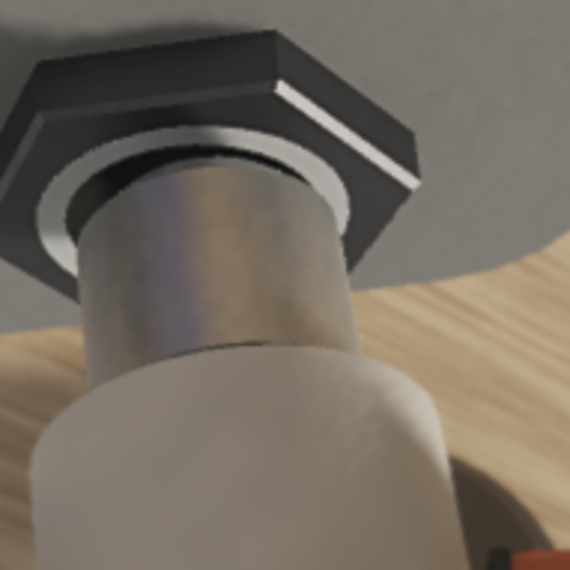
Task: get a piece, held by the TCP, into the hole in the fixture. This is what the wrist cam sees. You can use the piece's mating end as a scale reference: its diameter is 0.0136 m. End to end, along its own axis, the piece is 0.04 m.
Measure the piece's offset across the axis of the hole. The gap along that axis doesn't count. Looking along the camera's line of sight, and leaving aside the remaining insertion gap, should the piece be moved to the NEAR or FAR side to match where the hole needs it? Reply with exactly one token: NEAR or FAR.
FAR

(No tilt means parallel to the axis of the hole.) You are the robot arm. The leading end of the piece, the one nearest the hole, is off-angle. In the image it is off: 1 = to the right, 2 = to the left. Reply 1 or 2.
2

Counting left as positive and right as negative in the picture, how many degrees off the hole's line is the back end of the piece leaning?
-4°

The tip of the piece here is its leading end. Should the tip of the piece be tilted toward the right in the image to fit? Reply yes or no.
yes
